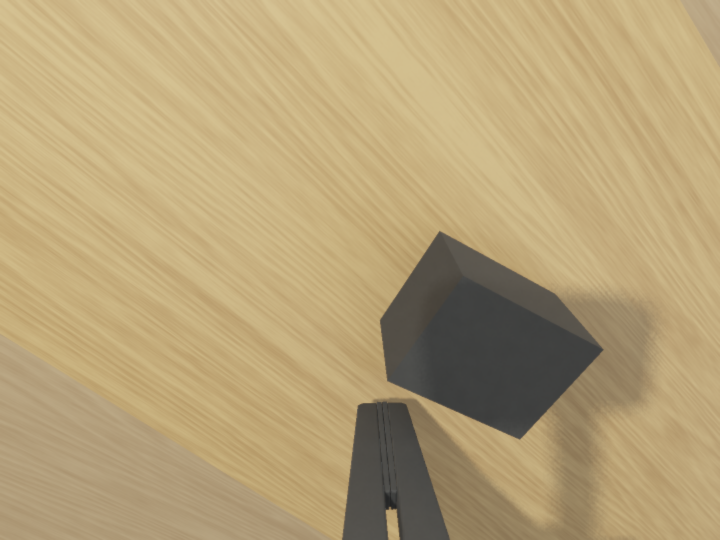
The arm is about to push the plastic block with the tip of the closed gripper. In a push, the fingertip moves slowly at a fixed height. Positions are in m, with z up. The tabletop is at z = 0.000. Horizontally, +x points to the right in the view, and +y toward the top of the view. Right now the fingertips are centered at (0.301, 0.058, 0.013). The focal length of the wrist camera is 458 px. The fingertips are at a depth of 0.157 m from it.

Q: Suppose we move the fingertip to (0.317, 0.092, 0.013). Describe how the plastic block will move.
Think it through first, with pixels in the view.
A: The push goes from (381, 409) to (434, 326).
In the view, it goes mostly up.
The center of mass is at (479, 333). Projected to the push's height, it's at (476, 326).
The push's line passes left of the center of mass.
Pushing up, left of the center of mass, turns it clockwise.
Answer: It slides, and turns clockwise by about 20° (seen from above).

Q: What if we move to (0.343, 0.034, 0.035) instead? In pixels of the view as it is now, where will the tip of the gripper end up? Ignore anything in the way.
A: (514, 514)

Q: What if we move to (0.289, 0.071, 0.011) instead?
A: (345, 377)

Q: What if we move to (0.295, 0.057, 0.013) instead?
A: (362, 413)

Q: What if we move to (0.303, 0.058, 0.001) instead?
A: (384, 387)

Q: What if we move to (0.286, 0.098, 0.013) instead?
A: (333, 310)
